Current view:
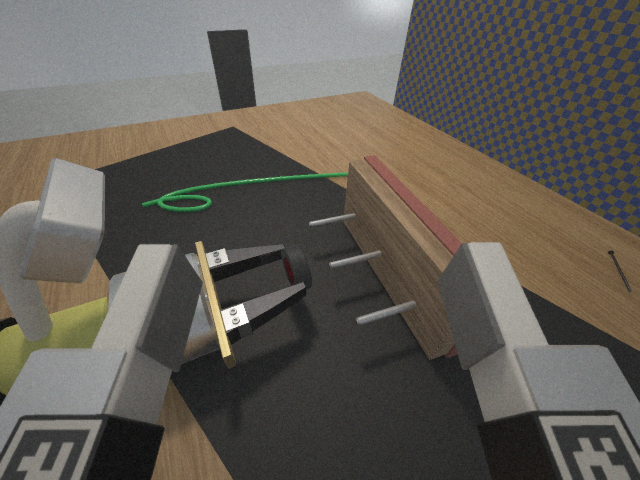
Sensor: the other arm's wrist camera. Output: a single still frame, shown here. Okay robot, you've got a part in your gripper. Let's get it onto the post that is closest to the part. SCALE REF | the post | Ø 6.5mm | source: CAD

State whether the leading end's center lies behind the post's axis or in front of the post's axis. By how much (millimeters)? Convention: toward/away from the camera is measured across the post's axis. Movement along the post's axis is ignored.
Hard to tell from this view: somewhere between 7.0 mm in front and 8.0 mm behind. A closer look or another angle would help.
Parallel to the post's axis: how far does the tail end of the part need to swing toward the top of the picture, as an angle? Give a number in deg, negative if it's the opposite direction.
5.3
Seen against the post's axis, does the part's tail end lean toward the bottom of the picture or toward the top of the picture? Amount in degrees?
5.3° down
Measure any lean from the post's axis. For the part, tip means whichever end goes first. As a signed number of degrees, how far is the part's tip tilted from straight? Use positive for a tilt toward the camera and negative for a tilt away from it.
-3.1°
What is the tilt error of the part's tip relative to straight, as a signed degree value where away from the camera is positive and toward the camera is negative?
+3.1°
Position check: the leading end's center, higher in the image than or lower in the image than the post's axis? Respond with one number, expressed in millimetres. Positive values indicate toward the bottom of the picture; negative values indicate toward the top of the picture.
-5.6
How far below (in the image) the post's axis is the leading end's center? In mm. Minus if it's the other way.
-5.6
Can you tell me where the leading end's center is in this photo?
(303, 266)
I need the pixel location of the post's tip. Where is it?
(329, 266)
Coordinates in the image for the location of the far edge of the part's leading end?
(298, 267)
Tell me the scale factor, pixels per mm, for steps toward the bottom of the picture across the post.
1.1
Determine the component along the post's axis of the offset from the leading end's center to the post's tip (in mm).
24.4
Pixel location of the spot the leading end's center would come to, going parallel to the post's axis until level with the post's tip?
(328, 260)
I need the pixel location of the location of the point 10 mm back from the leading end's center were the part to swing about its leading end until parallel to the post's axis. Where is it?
(292, 268)
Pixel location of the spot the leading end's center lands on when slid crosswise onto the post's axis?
(303, 272)
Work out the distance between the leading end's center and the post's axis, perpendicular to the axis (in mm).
7.1
